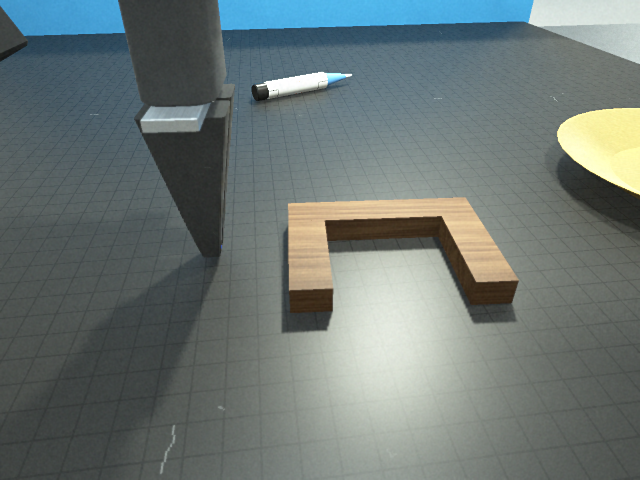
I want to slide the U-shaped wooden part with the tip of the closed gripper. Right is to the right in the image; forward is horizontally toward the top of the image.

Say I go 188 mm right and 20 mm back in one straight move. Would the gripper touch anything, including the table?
Yes.
